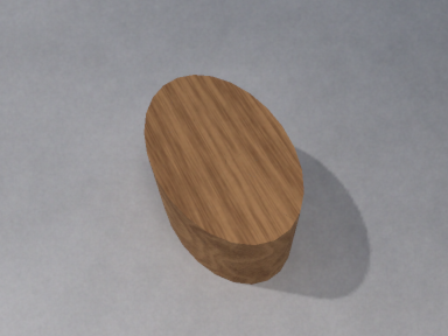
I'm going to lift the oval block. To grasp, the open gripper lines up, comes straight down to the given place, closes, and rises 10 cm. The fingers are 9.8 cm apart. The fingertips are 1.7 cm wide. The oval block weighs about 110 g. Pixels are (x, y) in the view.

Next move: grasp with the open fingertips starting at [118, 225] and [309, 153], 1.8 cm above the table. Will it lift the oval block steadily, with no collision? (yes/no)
yes
